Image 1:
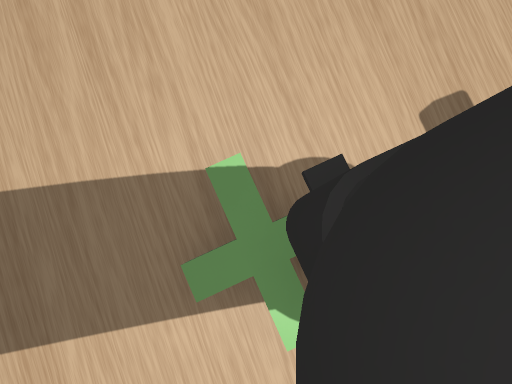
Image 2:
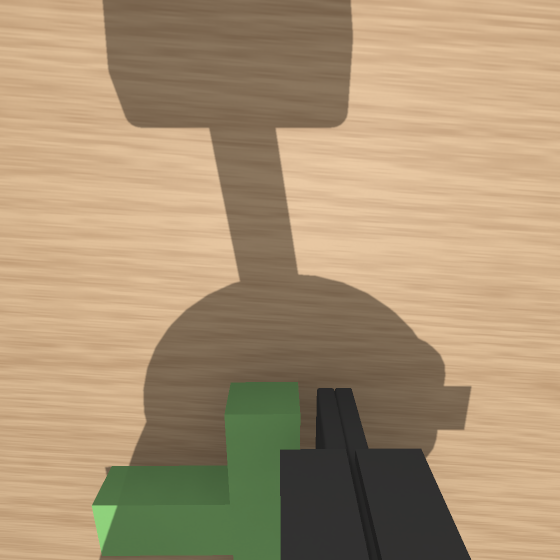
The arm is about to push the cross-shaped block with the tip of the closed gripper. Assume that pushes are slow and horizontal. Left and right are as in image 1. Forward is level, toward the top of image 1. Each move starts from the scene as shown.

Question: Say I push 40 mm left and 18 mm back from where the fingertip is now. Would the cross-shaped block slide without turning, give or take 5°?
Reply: No.

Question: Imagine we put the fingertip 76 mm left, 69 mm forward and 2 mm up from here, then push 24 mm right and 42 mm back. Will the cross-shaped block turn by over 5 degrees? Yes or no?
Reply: No

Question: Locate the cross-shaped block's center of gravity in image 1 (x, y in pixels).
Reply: (262, 247)

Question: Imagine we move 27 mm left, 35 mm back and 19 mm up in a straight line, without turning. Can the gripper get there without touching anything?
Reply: No.

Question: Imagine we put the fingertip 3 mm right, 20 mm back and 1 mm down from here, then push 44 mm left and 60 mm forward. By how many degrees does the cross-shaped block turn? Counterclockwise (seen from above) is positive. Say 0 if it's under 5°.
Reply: 37

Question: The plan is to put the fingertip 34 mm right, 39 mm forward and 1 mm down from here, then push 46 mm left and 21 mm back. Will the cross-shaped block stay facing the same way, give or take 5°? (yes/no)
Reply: yes

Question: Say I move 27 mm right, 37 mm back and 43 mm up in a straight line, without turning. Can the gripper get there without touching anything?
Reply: Yes.

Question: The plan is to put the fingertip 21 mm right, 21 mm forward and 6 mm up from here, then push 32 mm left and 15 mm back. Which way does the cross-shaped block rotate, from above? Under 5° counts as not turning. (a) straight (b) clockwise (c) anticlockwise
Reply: b

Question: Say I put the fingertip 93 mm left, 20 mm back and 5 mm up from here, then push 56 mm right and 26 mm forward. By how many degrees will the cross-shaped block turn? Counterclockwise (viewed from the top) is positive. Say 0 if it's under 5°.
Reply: 0

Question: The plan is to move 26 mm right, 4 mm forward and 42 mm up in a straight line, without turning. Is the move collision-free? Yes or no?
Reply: Yes

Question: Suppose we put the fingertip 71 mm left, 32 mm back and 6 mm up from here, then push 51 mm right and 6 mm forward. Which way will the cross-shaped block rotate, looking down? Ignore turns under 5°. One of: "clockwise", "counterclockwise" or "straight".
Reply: counterclockwise

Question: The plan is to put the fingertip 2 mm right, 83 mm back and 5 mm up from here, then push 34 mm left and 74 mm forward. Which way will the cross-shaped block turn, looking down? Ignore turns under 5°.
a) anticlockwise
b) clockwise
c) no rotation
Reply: c

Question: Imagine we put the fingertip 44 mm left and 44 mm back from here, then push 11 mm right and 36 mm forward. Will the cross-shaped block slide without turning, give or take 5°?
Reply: No
